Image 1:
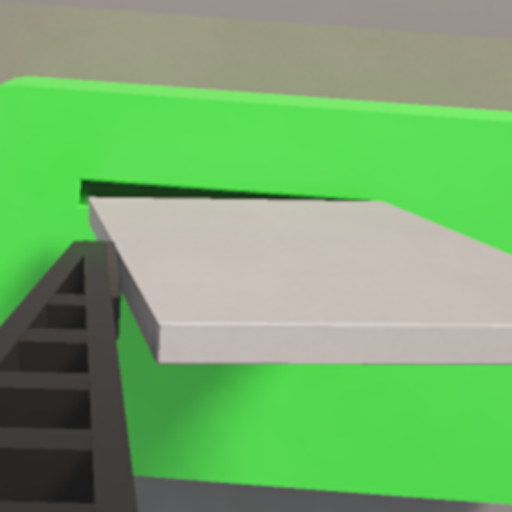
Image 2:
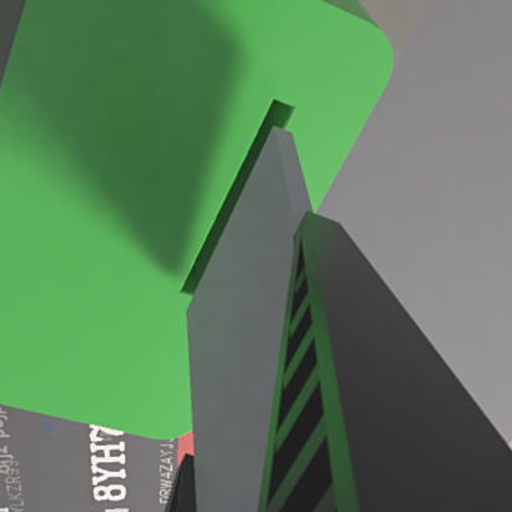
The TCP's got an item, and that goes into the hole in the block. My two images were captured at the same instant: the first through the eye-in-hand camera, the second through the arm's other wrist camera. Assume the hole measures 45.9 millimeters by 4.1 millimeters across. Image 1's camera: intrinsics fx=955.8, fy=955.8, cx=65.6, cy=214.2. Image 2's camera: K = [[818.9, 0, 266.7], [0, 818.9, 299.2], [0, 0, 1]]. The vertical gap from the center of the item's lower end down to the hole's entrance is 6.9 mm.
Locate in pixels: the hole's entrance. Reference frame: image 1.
(222, 203)
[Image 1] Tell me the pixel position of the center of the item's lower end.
(236, 211)
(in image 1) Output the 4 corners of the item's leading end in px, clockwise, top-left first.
(88, 197), (383, 201), (381, 225), (87, 221)
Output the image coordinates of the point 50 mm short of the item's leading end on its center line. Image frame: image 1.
(355, 297)
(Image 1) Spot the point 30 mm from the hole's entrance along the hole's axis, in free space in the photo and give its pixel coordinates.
(255, 243)
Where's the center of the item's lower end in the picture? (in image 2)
(234, 228)
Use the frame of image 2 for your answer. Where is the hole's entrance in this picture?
(233, 205)
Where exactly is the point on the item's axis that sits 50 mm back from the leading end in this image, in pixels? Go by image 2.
(262, 428)
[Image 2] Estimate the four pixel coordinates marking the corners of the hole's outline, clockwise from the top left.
(273, 99), (293, 107), (198, 296), (180, 291)
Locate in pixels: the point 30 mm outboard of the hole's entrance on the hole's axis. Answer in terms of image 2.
(251, 292)
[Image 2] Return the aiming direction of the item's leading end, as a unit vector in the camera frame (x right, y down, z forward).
[-0.11, -0.65, 0.75]
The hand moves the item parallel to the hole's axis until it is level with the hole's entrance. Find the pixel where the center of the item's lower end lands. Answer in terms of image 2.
(231, 210)
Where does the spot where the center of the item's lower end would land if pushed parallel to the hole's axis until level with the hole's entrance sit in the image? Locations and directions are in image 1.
(230, 203)
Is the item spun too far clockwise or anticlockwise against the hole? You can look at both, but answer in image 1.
anticlockwise
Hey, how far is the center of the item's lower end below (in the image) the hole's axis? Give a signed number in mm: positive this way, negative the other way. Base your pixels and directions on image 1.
0.0
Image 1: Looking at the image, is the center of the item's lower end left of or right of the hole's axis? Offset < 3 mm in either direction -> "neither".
neither
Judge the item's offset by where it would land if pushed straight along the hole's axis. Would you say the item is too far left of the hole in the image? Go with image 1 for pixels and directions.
No
